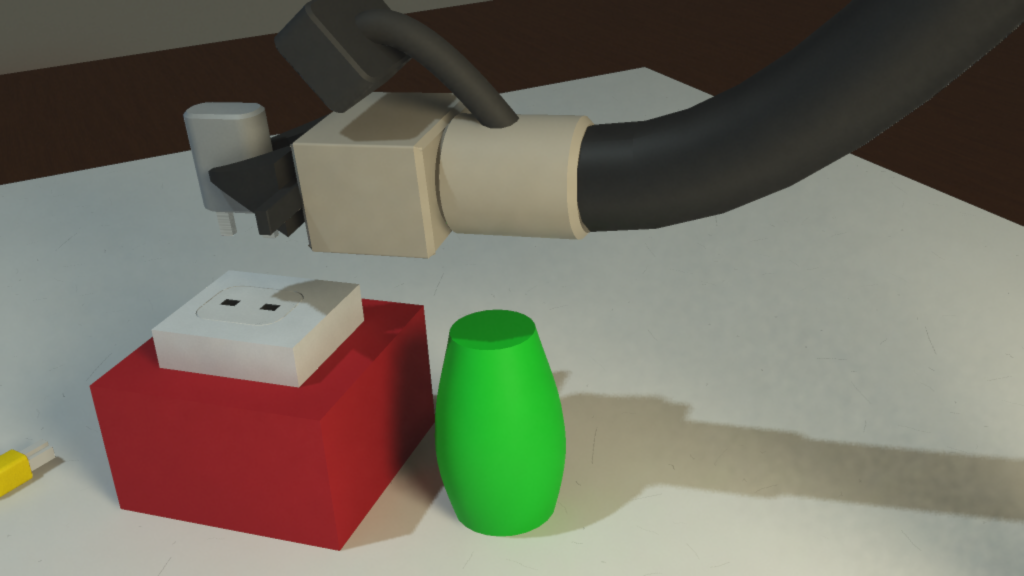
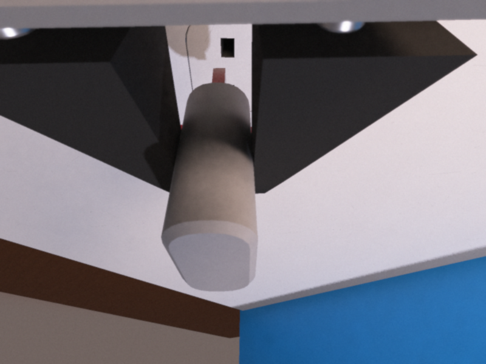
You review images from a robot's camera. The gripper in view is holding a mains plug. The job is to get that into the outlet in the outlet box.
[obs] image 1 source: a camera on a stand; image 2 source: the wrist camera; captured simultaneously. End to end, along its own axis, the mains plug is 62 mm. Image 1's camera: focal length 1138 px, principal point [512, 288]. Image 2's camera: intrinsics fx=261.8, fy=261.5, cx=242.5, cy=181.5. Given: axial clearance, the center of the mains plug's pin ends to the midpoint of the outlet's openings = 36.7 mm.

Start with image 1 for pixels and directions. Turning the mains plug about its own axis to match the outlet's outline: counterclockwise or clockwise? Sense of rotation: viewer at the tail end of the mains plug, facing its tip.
clockwise
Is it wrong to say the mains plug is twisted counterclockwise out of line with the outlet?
No
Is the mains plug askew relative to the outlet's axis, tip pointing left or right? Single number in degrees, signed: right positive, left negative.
2
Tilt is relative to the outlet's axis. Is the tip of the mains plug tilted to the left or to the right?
The tip is tilted to the right.
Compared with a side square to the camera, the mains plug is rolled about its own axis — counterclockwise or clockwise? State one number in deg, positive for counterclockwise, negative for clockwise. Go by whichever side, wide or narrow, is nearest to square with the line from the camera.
-34
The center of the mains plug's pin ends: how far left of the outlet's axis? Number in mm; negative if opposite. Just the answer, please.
-5.5
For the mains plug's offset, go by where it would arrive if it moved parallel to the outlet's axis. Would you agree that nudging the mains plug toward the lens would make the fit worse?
Yes
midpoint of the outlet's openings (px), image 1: [250, 304]
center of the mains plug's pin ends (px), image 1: [250, 235]
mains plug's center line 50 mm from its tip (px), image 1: [228, 133]
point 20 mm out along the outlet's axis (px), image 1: [243, 267]
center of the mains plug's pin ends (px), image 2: [222, 104]
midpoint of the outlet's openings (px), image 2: [228, 71]
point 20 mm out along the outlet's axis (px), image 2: [225, 94]
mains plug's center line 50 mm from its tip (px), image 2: [216, 222]
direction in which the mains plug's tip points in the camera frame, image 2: [-0.02, -0.78, 0.62]
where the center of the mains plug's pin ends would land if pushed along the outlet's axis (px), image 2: [227, 58]
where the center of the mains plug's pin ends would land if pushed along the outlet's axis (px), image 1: [262, 306]
